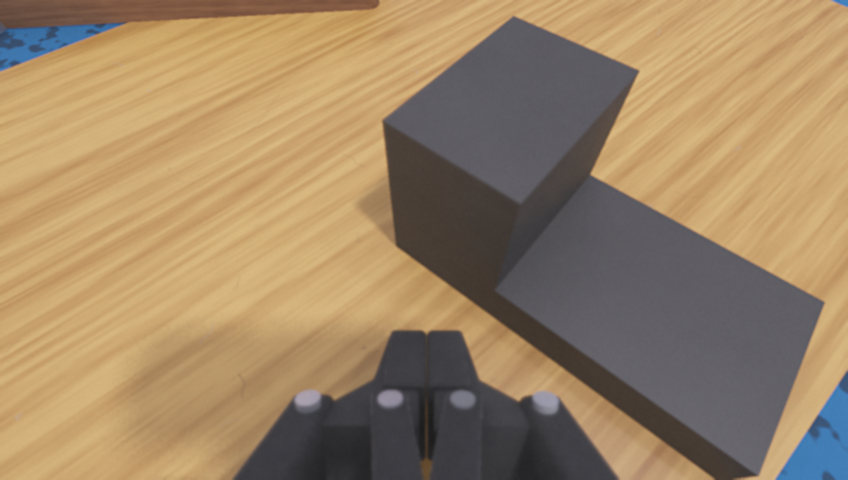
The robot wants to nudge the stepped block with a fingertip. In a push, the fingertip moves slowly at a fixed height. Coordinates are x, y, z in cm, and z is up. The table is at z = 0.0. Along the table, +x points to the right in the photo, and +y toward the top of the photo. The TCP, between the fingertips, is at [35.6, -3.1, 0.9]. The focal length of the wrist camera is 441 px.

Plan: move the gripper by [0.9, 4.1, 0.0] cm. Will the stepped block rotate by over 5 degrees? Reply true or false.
true

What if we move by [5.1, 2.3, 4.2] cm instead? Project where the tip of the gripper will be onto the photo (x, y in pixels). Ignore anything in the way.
[680, 185]

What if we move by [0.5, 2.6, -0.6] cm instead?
[441, 280]

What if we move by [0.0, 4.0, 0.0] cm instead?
[426, 232]
